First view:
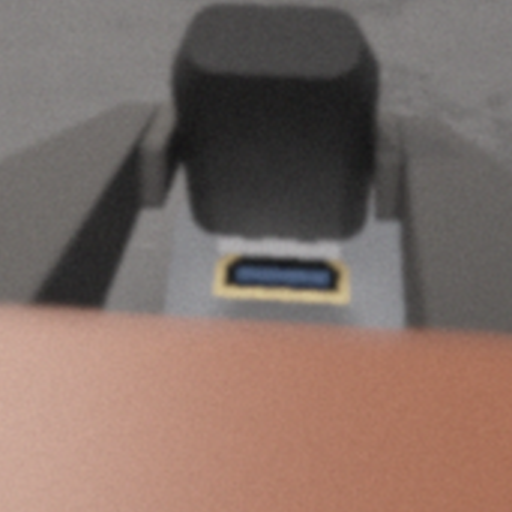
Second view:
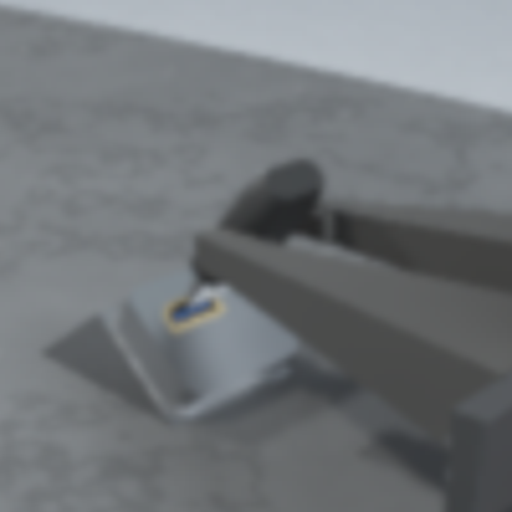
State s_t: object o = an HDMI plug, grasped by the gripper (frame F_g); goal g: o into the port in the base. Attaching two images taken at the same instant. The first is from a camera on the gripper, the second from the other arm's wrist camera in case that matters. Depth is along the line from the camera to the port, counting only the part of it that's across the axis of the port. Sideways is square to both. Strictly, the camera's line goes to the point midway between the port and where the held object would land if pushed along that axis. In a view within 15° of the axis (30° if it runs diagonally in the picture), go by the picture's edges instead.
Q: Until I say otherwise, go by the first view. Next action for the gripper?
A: It's lined up and straight, so guide it straight in.

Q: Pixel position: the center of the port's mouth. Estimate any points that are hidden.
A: [282, 272]

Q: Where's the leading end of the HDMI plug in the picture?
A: [280, 239]

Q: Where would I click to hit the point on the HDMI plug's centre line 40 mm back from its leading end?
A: [273, 42]

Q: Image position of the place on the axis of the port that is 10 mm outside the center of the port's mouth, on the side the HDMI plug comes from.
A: [281, 235]

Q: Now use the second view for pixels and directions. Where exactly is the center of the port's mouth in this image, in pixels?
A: [192, 309]

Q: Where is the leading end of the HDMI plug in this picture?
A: [208, 287]

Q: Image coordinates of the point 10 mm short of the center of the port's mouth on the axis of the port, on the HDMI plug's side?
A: [210, 285]

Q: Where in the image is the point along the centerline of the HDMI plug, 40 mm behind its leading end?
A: [294, 179]

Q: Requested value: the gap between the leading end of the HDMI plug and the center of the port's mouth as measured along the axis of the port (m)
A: 0.0091 m

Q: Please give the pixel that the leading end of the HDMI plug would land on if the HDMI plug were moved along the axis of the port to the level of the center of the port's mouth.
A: [191, 309]

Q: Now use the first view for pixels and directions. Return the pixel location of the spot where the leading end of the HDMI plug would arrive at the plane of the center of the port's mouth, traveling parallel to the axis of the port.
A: [282, 272]
